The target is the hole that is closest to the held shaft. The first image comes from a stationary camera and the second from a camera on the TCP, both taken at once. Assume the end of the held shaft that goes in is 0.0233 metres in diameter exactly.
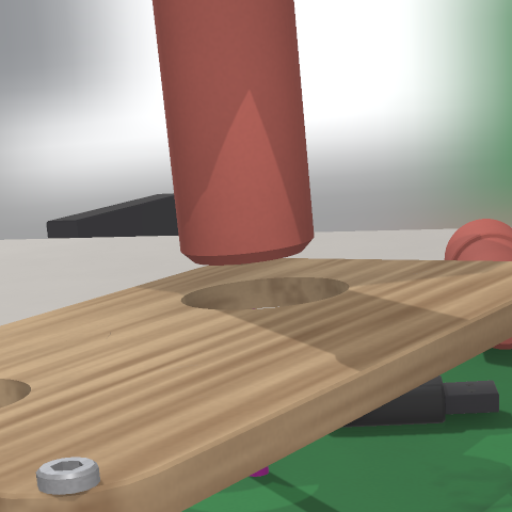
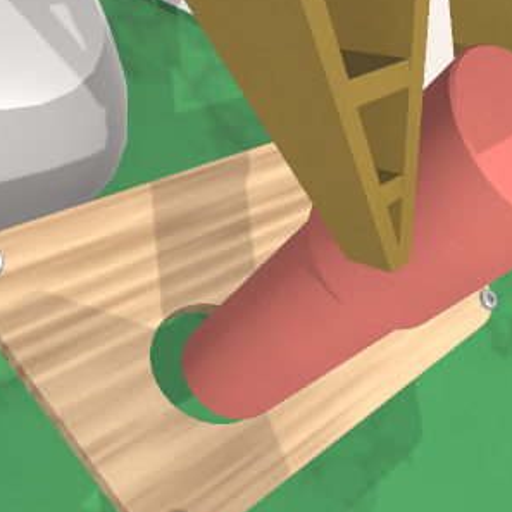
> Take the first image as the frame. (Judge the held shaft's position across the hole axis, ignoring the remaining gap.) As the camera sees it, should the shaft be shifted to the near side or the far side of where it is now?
the near side
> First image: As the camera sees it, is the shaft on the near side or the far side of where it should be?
the far side
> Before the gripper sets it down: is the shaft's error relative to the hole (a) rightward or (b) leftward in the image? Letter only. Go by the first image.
b
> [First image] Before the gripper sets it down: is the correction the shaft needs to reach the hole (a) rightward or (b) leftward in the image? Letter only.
a
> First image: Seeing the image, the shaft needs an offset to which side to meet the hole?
The right
